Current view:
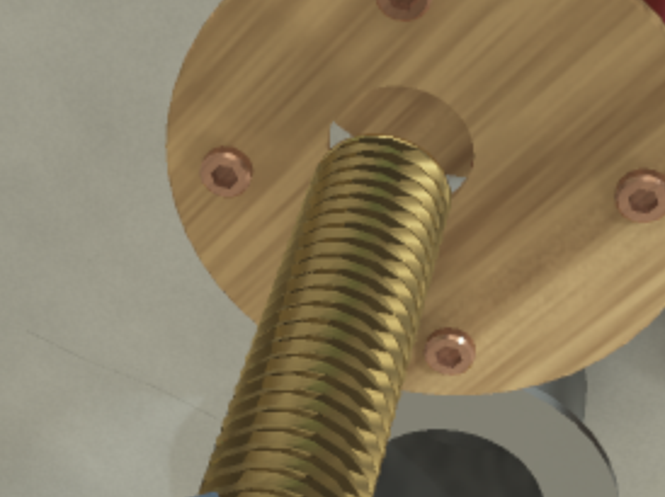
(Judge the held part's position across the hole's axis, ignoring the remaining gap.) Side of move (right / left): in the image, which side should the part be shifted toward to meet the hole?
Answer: Right

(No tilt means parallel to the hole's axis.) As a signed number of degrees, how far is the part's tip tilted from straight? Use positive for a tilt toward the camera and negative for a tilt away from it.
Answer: +5°
